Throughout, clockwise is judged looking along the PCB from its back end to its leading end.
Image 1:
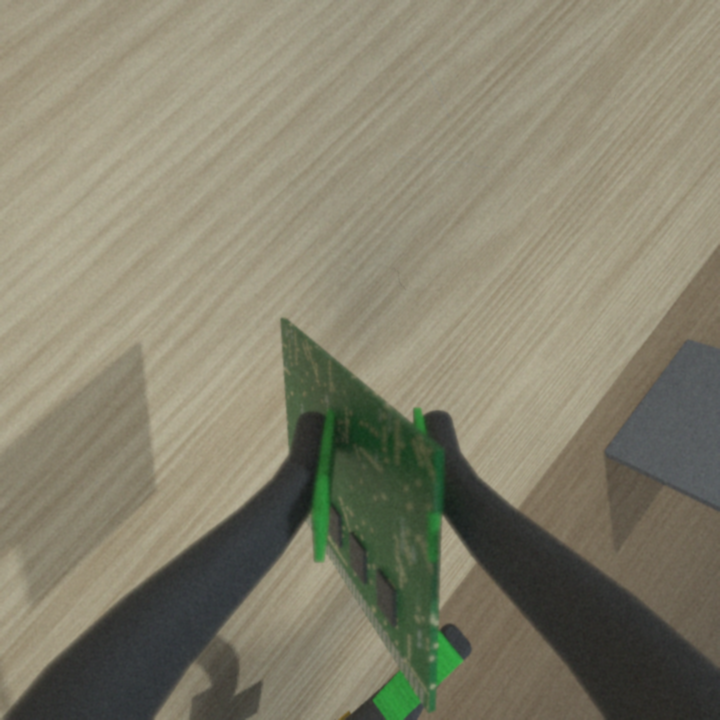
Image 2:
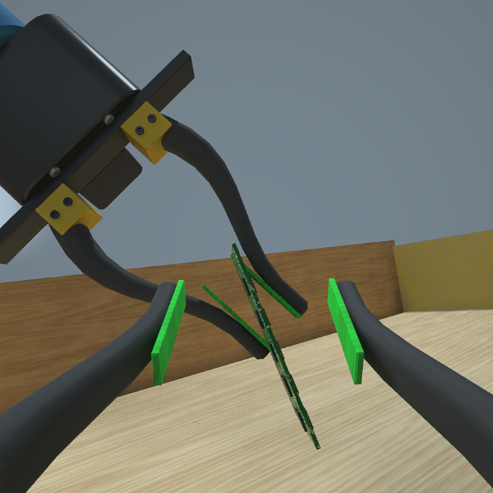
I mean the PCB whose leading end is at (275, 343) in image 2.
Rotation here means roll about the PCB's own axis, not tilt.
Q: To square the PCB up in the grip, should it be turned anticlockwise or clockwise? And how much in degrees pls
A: 25° clockwise

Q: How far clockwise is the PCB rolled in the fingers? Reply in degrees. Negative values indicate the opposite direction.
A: -25

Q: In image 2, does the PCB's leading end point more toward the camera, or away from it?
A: toward
